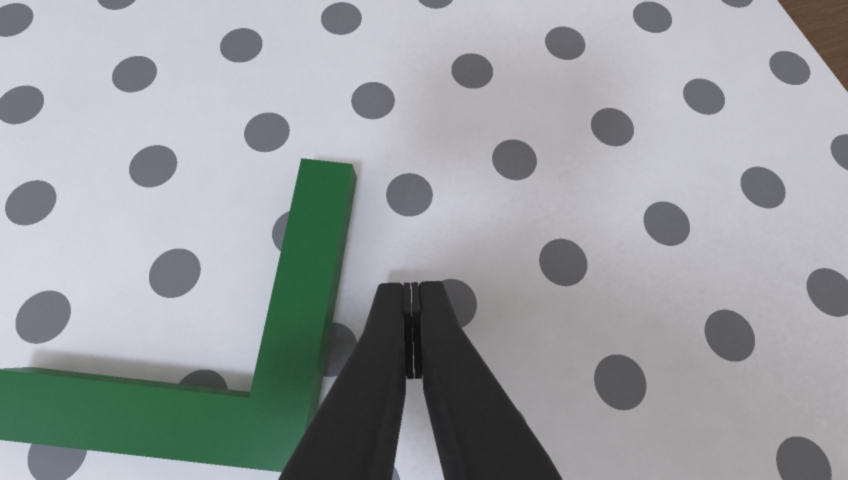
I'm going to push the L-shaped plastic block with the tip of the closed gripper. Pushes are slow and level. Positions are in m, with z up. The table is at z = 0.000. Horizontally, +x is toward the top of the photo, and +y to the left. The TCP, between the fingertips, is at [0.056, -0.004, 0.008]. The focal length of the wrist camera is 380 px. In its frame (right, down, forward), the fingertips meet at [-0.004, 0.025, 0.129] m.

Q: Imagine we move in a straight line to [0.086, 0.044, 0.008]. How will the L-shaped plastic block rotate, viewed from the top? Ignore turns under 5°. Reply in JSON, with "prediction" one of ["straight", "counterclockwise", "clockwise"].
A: {"prediction": "counterclockwise"}

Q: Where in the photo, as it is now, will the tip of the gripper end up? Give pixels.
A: [279, 225]

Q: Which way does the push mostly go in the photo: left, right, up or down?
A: left

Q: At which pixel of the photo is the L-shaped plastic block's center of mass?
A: [229, 347]

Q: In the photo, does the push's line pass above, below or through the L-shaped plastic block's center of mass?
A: Above it

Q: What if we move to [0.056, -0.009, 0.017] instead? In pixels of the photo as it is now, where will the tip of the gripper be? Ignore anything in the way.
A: [430, 308]

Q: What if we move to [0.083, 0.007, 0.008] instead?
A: [382, 236]

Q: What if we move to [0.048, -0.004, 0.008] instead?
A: [411, 337]

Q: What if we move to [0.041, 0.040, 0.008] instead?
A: [278, 358]
